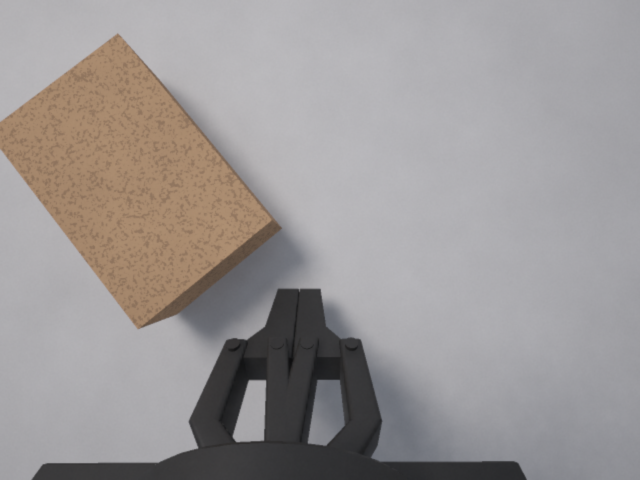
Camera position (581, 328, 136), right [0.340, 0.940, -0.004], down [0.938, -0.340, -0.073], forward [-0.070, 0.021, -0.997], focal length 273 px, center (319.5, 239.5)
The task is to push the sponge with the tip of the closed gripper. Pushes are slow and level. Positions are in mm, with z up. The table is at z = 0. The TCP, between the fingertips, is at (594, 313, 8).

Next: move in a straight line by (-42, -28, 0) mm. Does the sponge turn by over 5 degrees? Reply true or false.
false

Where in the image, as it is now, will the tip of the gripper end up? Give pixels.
(214, 234)

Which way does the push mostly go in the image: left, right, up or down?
left

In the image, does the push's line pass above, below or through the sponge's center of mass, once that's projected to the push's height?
Through it
